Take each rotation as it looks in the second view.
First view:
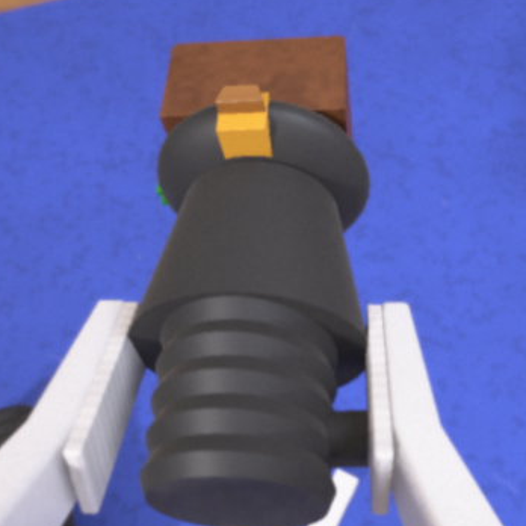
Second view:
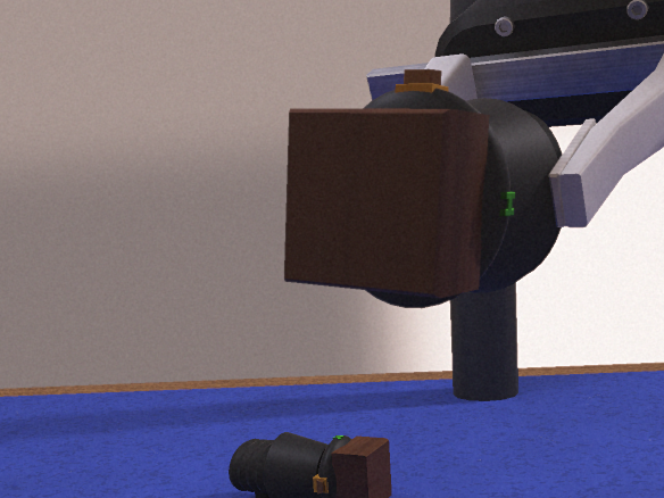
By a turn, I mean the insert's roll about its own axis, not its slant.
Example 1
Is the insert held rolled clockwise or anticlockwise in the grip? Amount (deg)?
clockwise, 5 degrees
